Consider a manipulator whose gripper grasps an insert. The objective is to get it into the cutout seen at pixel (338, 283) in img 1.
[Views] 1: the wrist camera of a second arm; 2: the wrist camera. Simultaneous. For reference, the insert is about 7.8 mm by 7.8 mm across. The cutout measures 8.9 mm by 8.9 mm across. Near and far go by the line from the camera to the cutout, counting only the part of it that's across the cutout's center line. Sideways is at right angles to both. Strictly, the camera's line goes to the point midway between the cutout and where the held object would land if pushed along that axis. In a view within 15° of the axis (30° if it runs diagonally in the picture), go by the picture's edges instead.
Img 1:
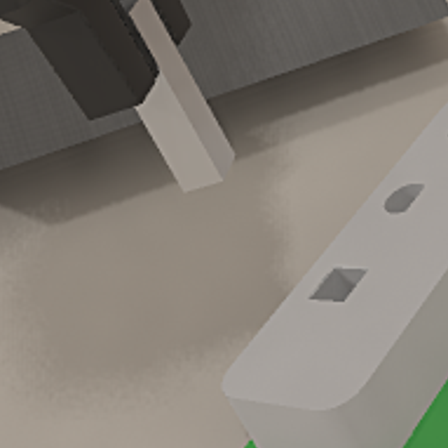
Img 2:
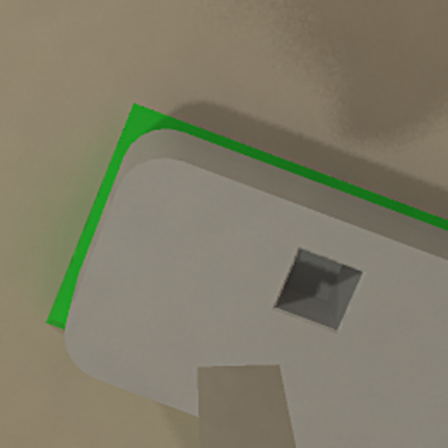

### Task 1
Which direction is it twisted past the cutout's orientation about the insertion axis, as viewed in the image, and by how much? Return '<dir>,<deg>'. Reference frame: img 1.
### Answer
counterclockwise,23.6

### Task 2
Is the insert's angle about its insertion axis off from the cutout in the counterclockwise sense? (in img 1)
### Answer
Yes.

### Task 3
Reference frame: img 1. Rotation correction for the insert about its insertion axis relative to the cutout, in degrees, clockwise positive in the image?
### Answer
+23.6

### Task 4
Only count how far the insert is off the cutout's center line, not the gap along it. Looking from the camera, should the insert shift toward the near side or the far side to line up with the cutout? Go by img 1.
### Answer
Far side

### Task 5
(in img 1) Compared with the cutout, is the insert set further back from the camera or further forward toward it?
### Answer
Further forward

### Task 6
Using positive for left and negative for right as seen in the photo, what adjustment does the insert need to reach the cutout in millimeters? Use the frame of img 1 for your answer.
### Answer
-10.7 mm

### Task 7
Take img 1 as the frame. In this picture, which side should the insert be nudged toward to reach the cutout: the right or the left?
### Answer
It should be nudged toward the right.

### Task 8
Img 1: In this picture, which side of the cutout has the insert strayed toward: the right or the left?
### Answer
It has strayed toward the left.
